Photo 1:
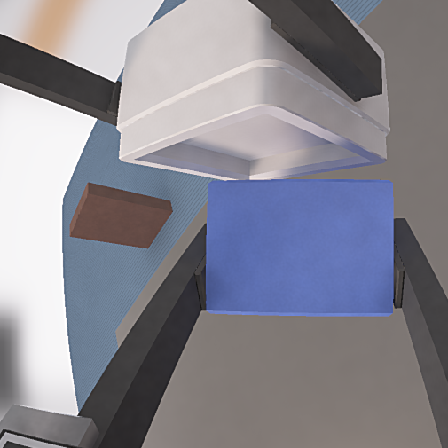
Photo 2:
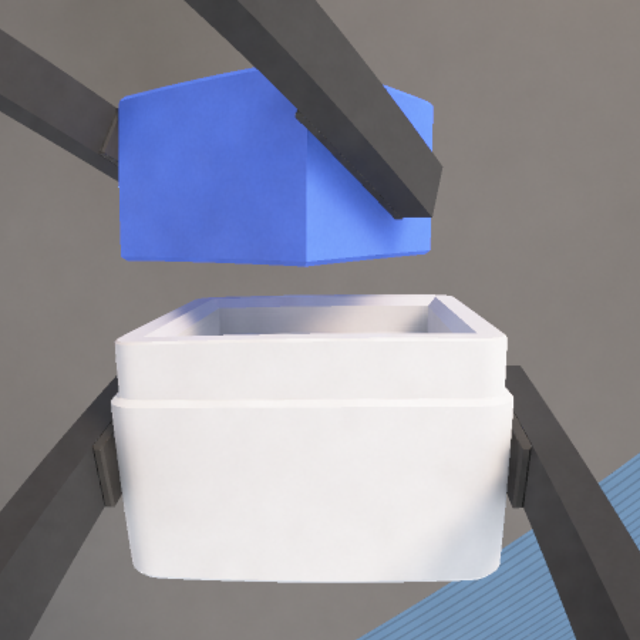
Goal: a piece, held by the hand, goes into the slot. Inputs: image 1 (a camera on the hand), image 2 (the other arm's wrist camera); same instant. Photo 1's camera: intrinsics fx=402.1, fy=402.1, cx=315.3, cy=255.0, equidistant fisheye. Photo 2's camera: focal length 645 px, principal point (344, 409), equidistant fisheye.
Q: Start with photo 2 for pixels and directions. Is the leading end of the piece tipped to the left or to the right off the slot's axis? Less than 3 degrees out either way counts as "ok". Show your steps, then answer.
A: Leading end at (280, 254)
30 mm back along its center line: (280, 115)
If it were straight, that would be at (278, 116)
The difference has a component of 2.4 px to the right
At about 4.74 px/mm, that's 2.4 / 4.74 = 0.5 mm
Its tail end leans asin(0.5 / 30) = 1° that way, so its leading end points to the left
Answer: ok

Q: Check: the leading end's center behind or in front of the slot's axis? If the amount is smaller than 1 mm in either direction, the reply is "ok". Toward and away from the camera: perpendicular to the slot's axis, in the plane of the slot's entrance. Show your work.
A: Photo 2: leading end at (280, 254), slot at (316, 311)
Photo 1: leading end at (304, 194), slot at (255, 157)
Let g be the gap along the axis, d the offset away from photo 2's camera, and s the offset to the right in photo 2
s ≈ -7.2 mm
In photo 2 it looks 12.4 mm out along the axis: 0.99 g + 0.13 d = 12.4
In photo 1 it looks 15.4 mm across the axis (right is positive): 0.72 d - 0.69 s = 15.4
Solving: g = 10.6 mm, d = 14.5 mm
Answer: Behind

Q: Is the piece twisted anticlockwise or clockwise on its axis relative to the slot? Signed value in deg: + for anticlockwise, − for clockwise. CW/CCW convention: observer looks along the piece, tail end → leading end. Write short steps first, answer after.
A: Across its leading end, its midline runs from (203, 252) to (374, 259)
Matched to the slot, that would run from (175, 256) to (388, 255)
So it's rolled about 31° clockwise
Answer: -31

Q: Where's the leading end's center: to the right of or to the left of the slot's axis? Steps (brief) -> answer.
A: Leading end at (280, 254), slot at (316, 311)
Gap along the axis ≈ 10.6 mm
Pushed straight in, it lands at (281, 303)
Its miss has a component of 35.1 px to the left
Scale that way ≈ 4.88 px/mm
Offset = 35.1 / 4.88 = 7.2 mm
Answer: Left

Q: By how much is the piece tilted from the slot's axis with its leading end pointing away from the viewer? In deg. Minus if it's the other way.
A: 1
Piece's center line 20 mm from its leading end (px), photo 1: (303, 258)
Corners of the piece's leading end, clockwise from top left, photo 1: (212, 180), (388, 180), (370, 205), (246, 205)
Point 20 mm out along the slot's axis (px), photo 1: (255, 223)
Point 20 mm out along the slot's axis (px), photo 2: (315, 208)
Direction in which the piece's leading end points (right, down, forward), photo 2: [-0.01, 0.95, 0.30]
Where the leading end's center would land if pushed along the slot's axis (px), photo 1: (303, 161)
